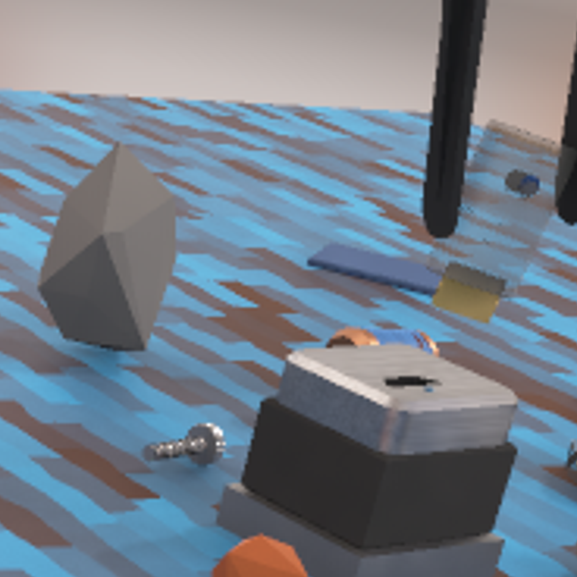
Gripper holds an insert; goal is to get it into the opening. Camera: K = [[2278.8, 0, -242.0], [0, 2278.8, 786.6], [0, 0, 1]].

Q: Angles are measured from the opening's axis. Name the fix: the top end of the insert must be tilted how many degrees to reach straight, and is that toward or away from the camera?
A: 9 degrees toward the camera
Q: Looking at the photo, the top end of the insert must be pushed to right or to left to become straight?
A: left
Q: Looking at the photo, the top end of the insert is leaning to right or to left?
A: right
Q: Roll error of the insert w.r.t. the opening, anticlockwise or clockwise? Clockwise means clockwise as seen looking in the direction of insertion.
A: clockwise
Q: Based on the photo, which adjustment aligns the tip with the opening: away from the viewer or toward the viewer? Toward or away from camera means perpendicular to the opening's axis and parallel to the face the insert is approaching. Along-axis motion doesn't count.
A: toward
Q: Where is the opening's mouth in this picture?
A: x=408, y=381
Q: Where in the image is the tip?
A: x=455, y=312
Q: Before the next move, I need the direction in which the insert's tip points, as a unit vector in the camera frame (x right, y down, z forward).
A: [-0.32, 0.88, 0.35]
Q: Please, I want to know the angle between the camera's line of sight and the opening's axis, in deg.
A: 76
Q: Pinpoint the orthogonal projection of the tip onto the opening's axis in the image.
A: x=426, y=319
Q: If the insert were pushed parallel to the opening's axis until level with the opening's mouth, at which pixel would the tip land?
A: x=437, y=374
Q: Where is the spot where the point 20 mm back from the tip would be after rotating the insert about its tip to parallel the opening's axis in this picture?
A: x=483, y=216
